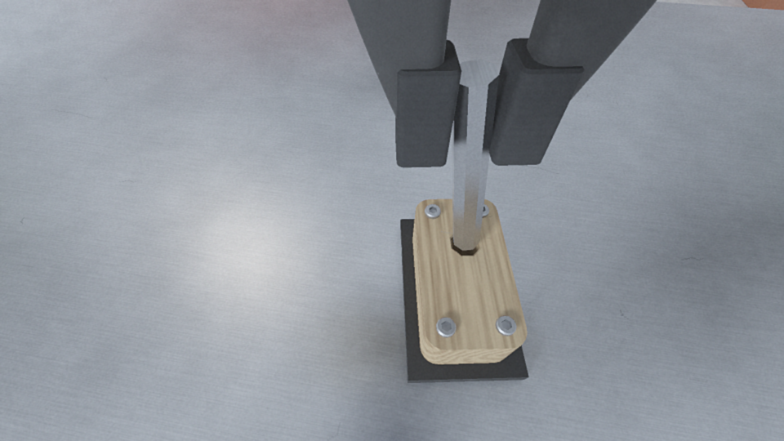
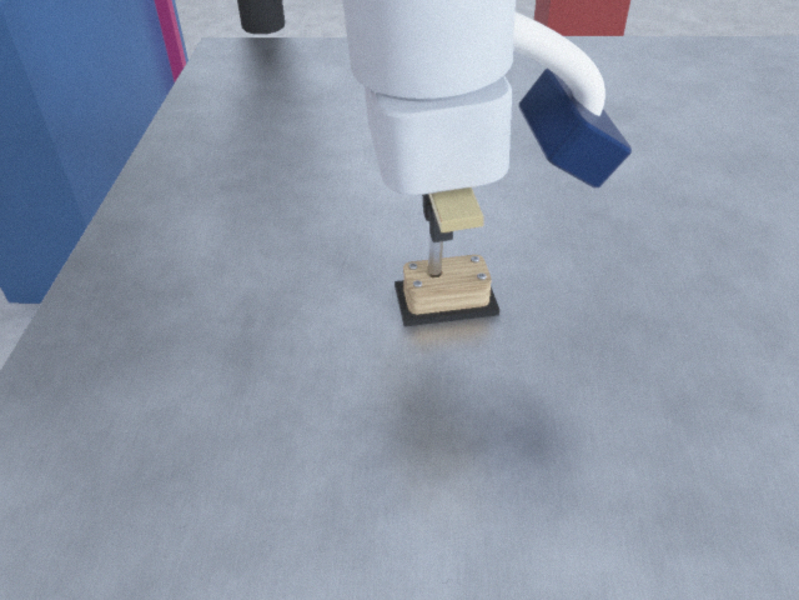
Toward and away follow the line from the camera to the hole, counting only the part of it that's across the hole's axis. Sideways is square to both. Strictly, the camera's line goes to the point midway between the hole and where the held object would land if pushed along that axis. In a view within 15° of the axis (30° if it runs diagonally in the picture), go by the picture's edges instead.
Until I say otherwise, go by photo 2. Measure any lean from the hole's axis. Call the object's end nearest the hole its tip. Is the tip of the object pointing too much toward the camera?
No
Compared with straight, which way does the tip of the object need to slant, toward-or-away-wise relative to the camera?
Toward the camera
